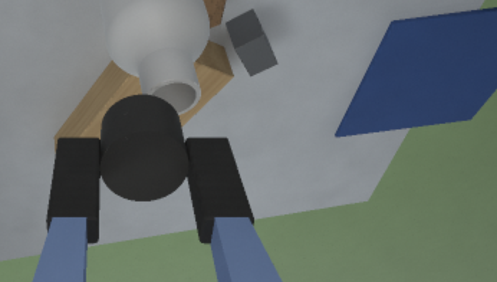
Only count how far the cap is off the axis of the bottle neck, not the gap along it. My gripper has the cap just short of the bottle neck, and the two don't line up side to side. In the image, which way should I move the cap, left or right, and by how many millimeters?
Right, 10 mm

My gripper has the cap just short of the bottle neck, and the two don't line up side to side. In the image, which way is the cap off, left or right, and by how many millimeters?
Left, 10 mm

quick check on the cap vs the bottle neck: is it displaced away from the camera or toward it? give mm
toward the camera, 2 mm

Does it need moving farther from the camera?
Yes.

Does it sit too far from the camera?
No.

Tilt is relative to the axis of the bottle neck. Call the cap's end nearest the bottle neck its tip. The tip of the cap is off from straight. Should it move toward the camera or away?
toward
